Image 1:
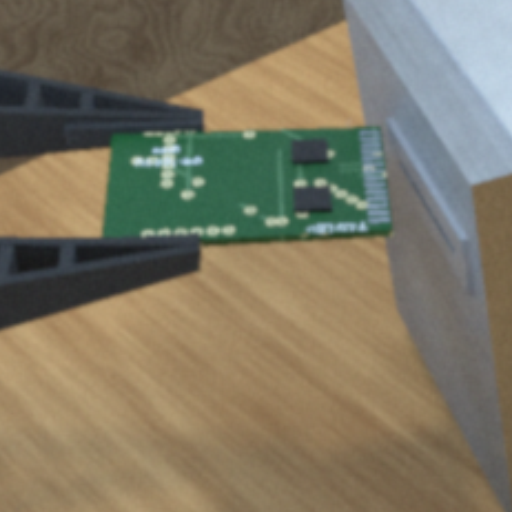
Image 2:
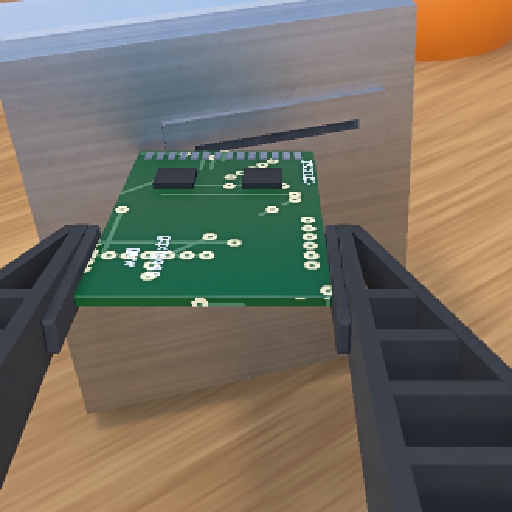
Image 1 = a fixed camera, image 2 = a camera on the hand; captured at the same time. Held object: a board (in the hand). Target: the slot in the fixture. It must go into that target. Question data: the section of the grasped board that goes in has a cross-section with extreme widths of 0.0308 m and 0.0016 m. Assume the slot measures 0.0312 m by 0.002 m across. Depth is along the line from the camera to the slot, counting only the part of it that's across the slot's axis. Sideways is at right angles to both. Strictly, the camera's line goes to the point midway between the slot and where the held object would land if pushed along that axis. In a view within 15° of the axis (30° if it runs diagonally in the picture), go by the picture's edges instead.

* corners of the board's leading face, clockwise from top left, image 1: (381, 126), (393, 229), (393, 236), (381, 132)
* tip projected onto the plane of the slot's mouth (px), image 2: (223, 145)

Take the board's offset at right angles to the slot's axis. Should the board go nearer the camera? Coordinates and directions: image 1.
Yes

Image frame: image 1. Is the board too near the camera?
No
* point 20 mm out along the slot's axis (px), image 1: (314, 237)
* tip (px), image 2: (226, 155)
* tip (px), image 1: (386, 179)
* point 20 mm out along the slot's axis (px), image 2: (308, 191)

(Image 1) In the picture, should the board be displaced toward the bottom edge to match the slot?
Yes

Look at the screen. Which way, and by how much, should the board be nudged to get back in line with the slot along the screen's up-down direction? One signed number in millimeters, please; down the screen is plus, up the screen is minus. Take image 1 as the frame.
+6 mm
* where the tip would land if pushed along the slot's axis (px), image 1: (407, 173)
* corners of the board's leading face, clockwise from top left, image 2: (139, 150), (313, 150), (313, 159), (140, 159)

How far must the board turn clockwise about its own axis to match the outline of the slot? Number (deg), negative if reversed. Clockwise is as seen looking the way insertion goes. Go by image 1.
-4.3
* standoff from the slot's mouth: 0.4 cm
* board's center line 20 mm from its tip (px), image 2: (218, 203)

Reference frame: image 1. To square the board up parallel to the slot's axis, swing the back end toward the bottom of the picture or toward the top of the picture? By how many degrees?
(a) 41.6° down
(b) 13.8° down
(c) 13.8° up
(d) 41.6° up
b

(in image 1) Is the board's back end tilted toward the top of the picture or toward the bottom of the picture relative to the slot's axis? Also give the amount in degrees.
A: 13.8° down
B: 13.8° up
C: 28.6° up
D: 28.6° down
B
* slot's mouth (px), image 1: (425, 204)
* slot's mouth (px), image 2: (279, 137)

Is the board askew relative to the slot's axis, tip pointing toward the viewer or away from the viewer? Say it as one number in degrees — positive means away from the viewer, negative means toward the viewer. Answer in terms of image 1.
-6.3

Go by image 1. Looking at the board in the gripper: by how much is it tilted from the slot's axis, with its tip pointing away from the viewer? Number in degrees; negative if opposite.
-6.3
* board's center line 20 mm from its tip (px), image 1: (271, 184)
